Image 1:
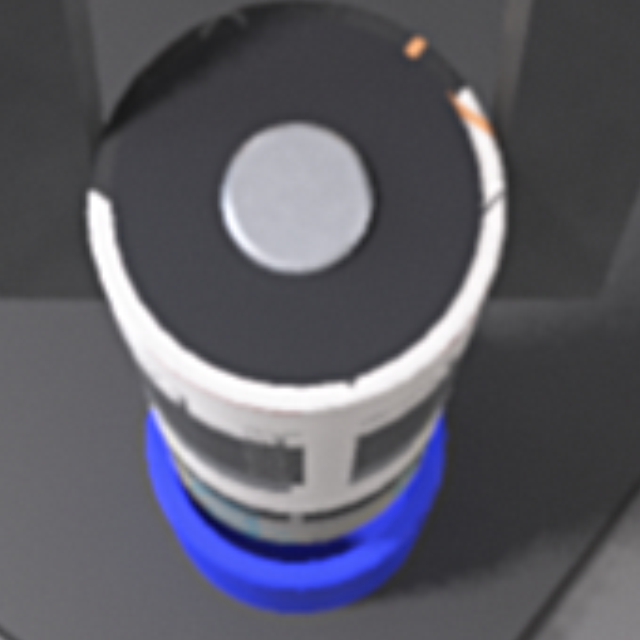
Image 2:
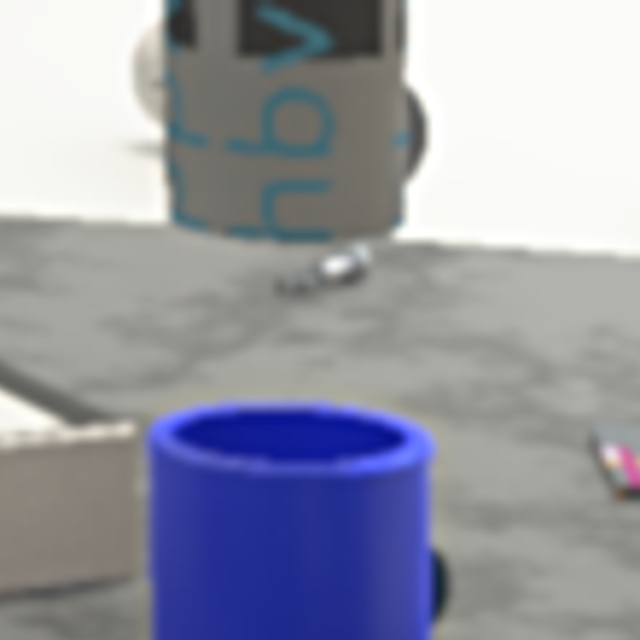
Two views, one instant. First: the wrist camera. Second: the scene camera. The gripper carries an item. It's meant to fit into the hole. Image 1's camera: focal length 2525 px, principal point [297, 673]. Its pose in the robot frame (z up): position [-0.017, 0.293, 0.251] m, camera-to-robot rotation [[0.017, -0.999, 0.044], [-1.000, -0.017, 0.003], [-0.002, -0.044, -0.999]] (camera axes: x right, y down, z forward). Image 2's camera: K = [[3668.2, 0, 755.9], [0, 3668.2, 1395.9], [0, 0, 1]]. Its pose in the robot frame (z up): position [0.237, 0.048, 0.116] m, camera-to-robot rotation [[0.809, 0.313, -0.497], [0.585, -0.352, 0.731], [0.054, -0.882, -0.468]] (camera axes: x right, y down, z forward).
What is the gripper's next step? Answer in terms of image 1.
It's lined up and straight, so slide it straight in.
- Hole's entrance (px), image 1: [296, 439]
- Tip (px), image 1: [297, 408]
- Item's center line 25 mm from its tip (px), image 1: [297, 354]
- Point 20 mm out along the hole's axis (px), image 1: [296, 404]
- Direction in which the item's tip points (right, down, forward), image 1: [0.00, 0.04, 1.00]
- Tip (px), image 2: [286, 222]
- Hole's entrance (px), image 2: [290, 435]
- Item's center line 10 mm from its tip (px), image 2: [285, 102]
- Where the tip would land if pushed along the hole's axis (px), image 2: [288, 435]
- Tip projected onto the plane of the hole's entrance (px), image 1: [297, 441]

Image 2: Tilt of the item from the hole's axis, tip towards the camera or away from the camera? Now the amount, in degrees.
0 degrees
